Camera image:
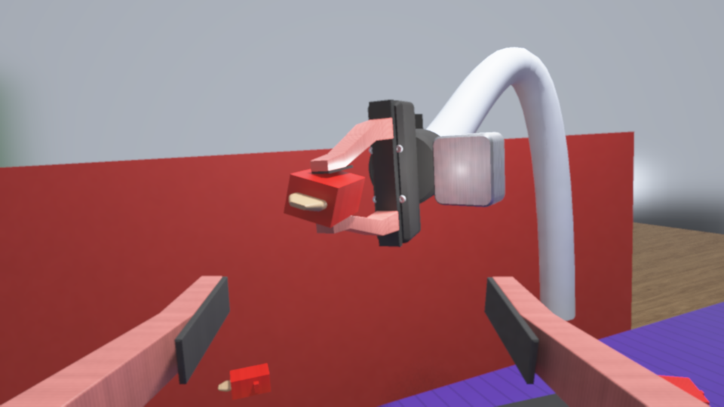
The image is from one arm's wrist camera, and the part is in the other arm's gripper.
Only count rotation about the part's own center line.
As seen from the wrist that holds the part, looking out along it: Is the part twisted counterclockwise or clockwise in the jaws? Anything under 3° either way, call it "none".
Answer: counterclockwise

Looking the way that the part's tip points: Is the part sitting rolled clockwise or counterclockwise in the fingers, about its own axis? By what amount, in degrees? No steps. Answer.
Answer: counterclockwise, 17°

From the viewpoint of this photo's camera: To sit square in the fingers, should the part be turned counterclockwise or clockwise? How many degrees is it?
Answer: counterclockwise, 17°

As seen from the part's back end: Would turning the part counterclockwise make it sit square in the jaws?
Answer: no
